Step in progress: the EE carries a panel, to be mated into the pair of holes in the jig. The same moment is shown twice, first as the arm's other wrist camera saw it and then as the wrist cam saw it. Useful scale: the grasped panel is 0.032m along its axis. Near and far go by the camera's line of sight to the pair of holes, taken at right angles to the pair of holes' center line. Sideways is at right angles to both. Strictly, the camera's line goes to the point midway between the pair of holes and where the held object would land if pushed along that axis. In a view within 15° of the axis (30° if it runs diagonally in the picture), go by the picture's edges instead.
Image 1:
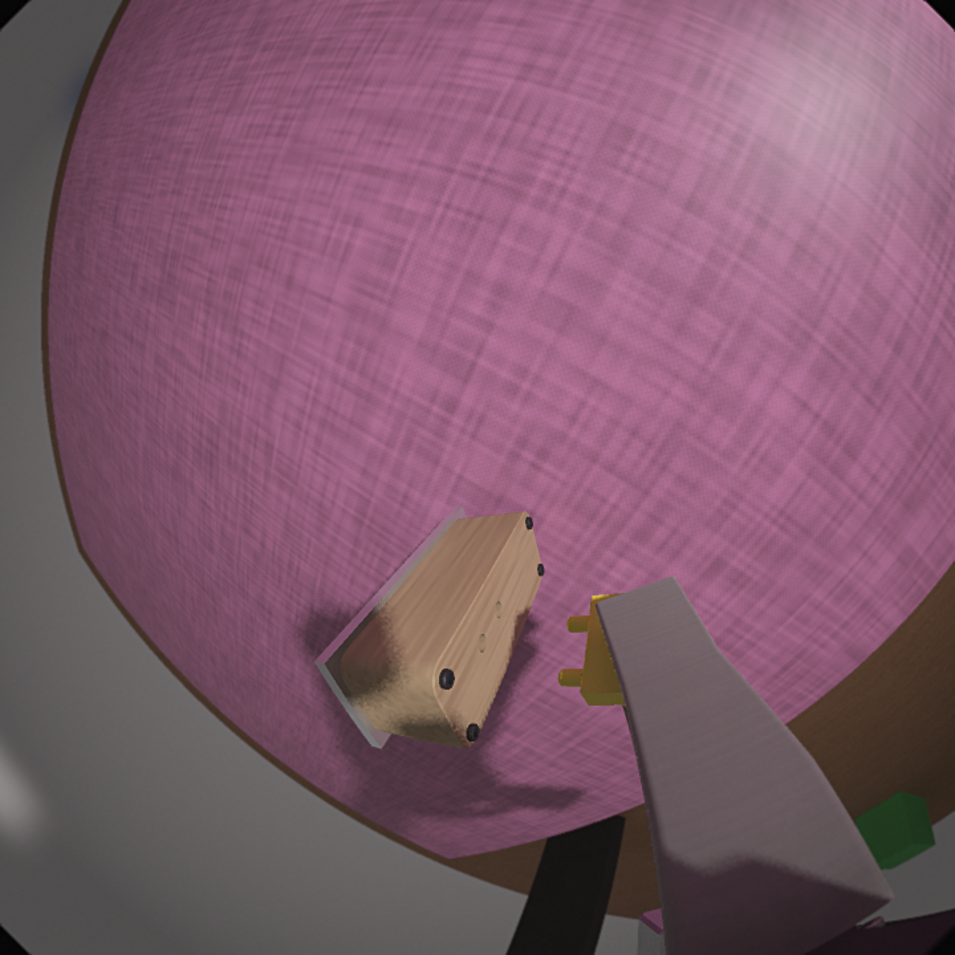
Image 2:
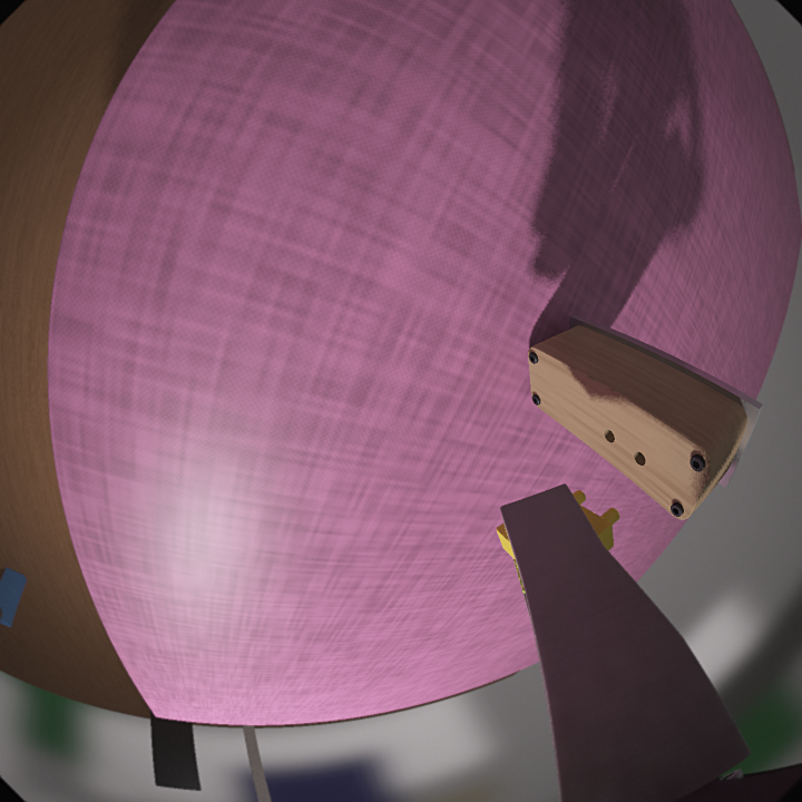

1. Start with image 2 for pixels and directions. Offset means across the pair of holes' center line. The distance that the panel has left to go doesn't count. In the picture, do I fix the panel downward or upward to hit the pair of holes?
Fix it upward in the picture.
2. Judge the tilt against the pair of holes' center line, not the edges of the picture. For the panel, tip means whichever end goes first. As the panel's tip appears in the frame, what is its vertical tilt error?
Tip tilted up
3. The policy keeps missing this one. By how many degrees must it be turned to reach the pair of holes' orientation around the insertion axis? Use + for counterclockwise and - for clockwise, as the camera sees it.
-19°
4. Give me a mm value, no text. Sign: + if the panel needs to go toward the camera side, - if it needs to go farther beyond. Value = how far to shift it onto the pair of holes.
-5
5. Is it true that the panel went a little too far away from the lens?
No
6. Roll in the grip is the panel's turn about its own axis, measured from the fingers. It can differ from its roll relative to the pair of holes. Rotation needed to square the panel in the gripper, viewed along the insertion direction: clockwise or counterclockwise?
Clockwise
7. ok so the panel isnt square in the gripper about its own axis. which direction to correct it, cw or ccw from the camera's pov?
cw
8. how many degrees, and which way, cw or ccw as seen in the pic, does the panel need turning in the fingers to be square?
10° cw
